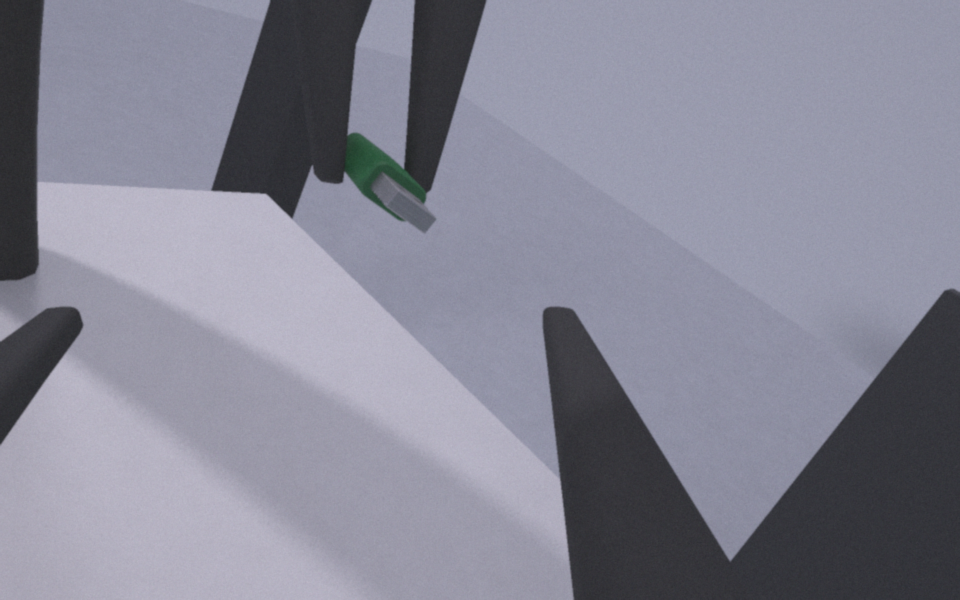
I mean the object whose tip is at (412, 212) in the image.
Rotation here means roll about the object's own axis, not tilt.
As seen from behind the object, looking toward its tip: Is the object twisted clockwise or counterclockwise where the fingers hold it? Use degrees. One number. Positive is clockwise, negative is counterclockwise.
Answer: -26
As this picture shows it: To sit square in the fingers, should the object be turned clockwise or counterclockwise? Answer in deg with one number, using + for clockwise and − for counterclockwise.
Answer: -26
